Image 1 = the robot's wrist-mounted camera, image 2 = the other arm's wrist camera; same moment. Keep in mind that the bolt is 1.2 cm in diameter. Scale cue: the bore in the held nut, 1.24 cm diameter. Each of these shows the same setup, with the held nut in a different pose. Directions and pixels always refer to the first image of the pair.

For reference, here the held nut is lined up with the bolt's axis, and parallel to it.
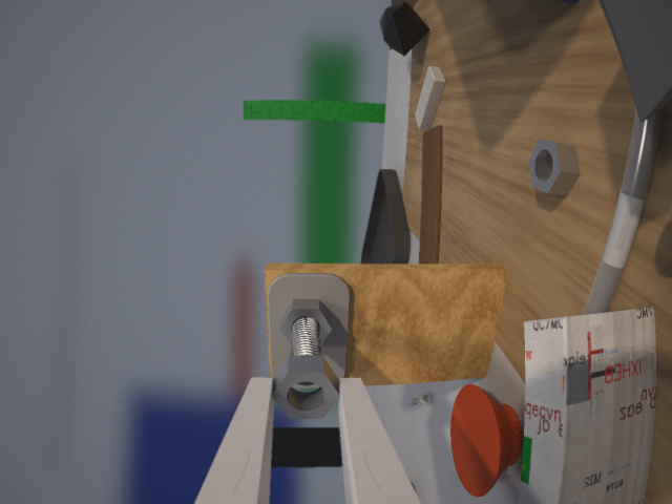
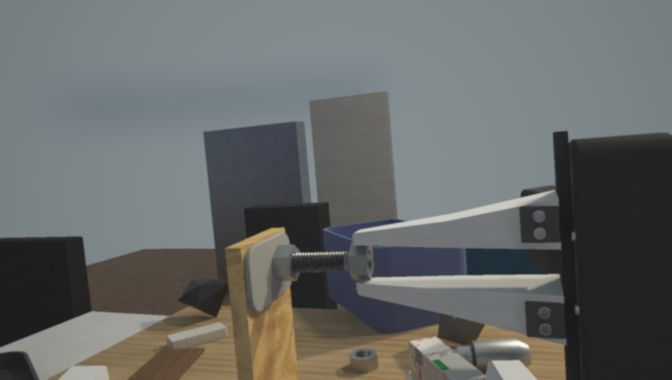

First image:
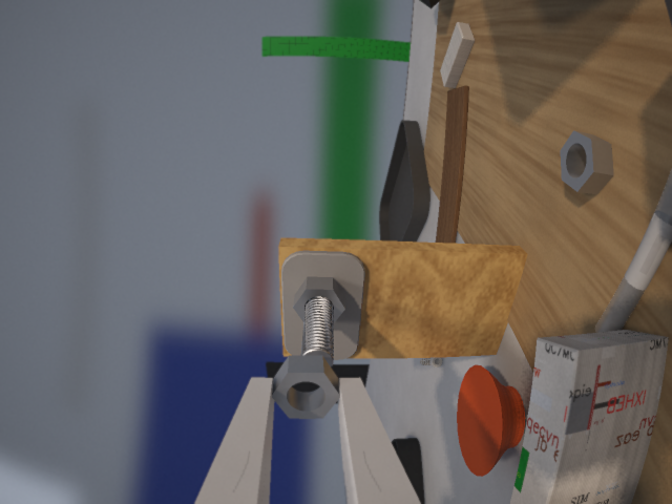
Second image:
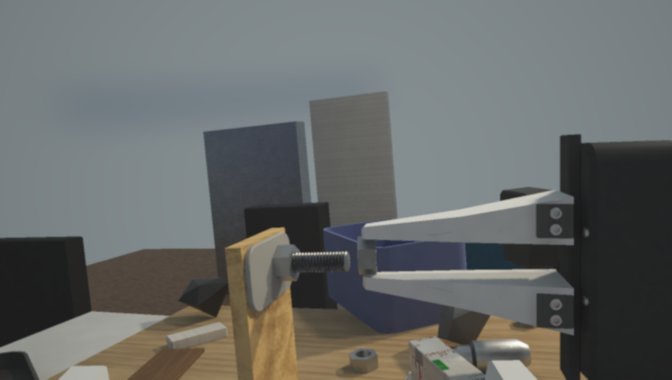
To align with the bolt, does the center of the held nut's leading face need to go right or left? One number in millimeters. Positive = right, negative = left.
3.6

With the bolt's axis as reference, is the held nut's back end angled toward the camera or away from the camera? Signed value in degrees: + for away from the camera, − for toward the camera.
-10

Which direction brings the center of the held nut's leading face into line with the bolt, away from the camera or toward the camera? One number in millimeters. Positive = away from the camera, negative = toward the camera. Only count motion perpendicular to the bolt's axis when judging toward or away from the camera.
-1.6

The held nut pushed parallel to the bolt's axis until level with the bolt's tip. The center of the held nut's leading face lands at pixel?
(306, 364)

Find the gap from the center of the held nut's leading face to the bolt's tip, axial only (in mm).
6.9 mm
